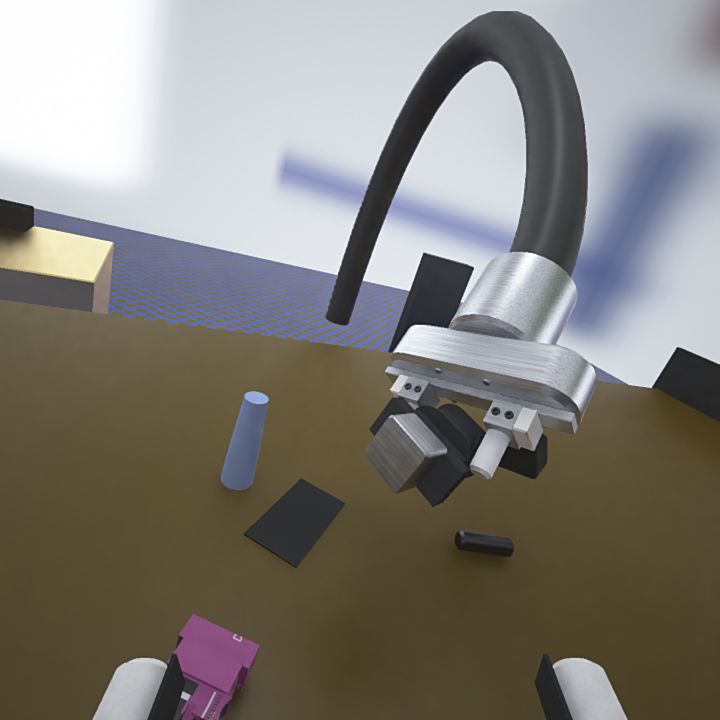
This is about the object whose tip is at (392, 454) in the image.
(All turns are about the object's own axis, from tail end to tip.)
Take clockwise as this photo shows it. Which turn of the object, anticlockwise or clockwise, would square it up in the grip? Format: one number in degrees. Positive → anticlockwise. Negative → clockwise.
29
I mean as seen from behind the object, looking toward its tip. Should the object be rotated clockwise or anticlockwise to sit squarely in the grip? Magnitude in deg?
29° clockwise
